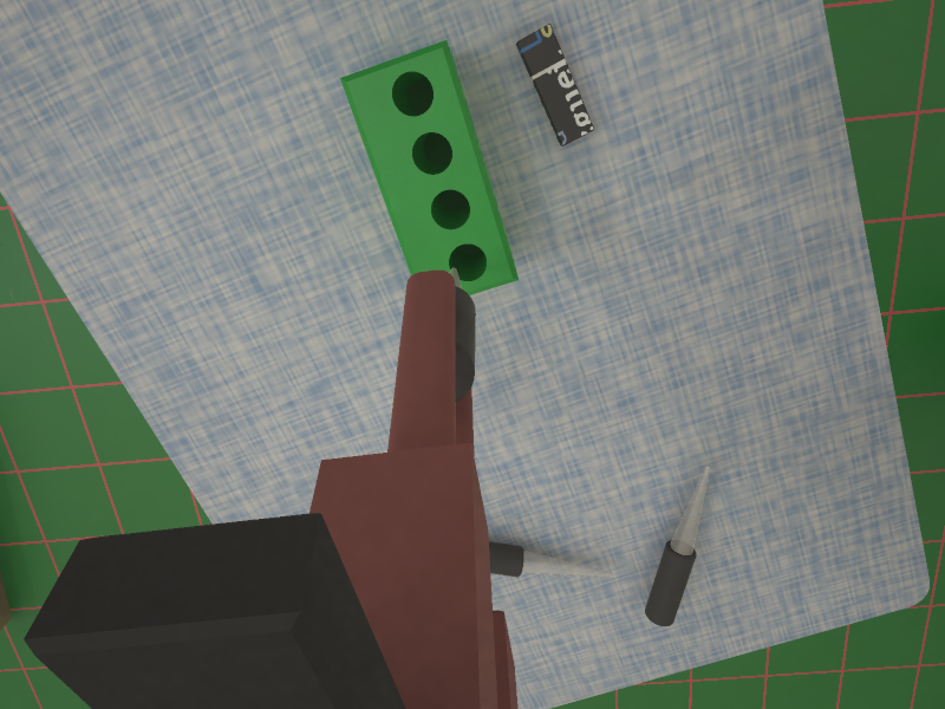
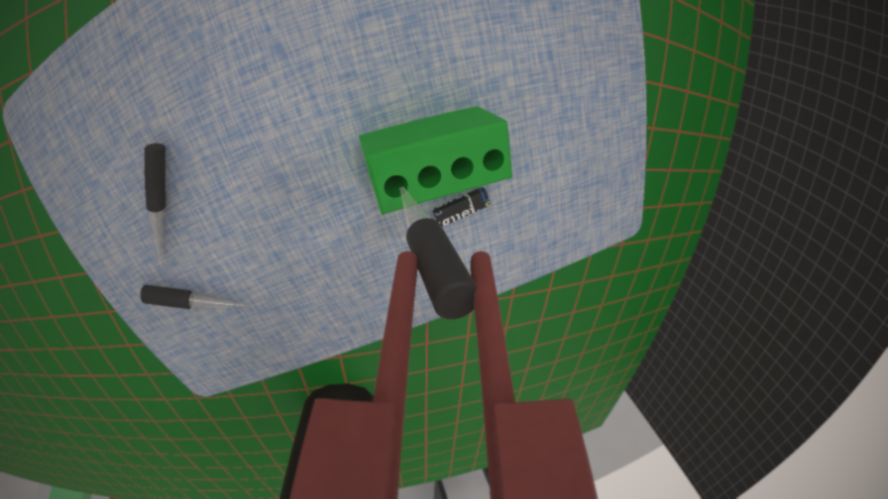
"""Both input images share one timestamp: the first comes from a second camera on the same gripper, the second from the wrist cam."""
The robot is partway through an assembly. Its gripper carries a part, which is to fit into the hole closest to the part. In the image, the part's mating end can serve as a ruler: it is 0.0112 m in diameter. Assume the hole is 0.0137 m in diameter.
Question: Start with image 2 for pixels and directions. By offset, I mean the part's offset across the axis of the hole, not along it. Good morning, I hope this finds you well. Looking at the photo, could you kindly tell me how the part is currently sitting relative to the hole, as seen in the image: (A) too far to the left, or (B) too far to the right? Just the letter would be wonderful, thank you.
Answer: B

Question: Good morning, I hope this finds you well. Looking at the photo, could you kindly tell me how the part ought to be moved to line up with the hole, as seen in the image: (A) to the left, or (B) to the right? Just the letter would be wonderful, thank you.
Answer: A

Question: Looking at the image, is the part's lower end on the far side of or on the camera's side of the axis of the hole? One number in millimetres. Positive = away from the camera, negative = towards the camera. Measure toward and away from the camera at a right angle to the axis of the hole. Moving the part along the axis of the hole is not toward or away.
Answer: -3.8
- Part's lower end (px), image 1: (453, 271)
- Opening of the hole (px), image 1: (467, 262)
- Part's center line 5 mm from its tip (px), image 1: (453, 274)
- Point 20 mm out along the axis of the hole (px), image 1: (466, 275)
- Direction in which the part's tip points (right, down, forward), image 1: [0.01, -0.35, 0.94]
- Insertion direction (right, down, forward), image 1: [0.01, -0.35, 0.94]
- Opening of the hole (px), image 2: (396, 186)
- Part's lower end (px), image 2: (402, 188)
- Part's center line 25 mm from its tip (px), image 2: (412, 209)
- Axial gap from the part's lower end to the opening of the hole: 14.4 mm
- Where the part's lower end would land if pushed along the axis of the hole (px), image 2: (397, 178)
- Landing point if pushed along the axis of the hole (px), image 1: (455, 261)
